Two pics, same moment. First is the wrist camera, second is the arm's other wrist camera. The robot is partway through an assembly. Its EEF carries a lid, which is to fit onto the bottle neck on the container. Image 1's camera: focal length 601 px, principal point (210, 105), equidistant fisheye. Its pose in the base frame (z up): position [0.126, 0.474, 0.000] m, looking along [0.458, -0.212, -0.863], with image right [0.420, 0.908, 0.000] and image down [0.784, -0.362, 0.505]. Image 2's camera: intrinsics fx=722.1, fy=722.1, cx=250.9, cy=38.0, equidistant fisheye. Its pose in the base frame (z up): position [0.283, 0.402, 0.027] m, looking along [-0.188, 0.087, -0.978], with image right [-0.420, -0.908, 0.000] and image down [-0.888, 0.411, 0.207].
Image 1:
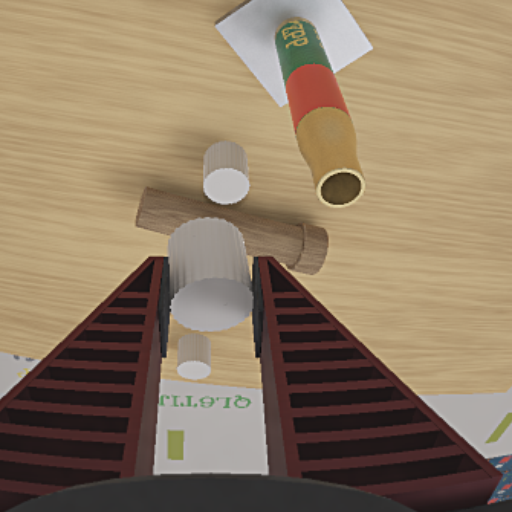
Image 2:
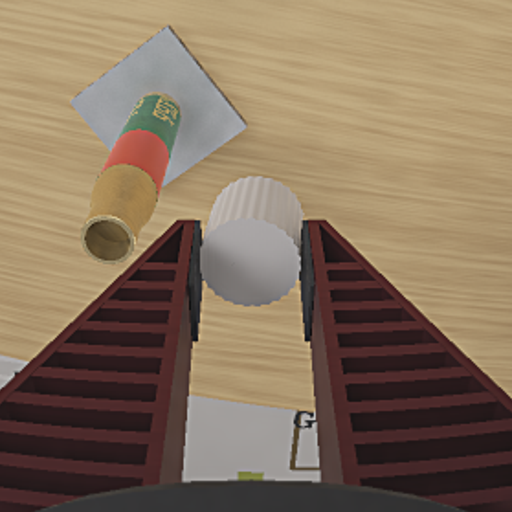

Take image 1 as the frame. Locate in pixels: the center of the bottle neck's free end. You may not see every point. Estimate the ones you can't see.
(341, 188)
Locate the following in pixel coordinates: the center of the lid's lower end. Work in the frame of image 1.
(205, 245)
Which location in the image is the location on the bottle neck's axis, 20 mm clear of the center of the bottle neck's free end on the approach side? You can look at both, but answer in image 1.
(355, 242)
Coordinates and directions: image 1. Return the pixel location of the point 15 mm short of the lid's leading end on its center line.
(210, 290)
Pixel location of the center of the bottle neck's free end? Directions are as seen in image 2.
(107, 240)
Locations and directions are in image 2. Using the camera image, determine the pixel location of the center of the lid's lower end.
(257, 217)
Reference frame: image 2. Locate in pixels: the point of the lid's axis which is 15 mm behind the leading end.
(251, 251)
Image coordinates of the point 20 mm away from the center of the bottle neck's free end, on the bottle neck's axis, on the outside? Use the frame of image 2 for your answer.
(89, 285)
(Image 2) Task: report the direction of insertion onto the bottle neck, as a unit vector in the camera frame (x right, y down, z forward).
[0.00, -0.21, 0.98]
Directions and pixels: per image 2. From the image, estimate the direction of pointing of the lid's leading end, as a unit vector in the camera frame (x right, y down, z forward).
[0.09, -0.20, 0.98]
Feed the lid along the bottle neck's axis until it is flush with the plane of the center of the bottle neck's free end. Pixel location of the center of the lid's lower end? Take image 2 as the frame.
(257, 200)
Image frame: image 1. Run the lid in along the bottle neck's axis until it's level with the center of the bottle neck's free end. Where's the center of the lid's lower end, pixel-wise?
(205, 222)
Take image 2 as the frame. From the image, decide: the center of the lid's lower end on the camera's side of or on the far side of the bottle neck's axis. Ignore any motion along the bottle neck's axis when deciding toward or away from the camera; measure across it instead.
camera's side
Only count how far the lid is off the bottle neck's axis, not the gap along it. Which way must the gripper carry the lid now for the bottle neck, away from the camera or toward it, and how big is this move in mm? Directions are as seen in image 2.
Away from the camera, 18.1 mm.
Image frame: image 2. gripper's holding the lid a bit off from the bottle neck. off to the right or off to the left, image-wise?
to the right
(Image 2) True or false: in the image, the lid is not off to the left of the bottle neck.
True
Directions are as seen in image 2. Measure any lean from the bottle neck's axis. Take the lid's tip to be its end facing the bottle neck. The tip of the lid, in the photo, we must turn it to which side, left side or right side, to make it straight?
left
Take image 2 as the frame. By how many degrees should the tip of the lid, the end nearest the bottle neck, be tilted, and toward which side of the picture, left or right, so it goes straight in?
5° to the left
